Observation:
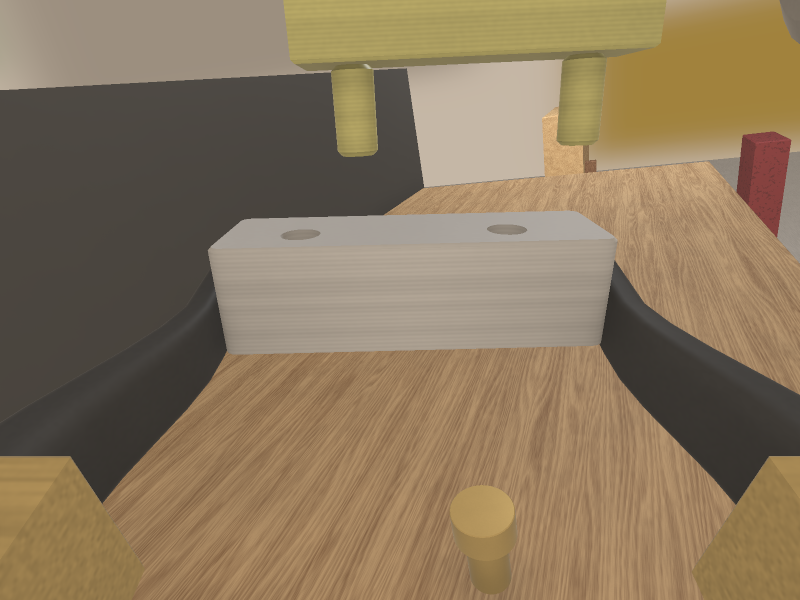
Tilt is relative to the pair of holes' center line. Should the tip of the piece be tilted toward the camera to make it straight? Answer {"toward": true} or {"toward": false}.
{"toward": false}
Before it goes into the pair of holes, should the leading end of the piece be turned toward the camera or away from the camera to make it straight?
away
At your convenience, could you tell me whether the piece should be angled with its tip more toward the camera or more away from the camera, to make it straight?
Away
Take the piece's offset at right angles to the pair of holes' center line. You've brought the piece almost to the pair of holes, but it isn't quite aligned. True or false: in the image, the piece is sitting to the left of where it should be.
False
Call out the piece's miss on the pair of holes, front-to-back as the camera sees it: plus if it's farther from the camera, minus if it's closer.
+1.1 mm
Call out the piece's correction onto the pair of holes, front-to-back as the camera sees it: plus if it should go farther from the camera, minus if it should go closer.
-1.1 mm
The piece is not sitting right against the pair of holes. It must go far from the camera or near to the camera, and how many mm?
Near to the camera, by 1.1 mm.
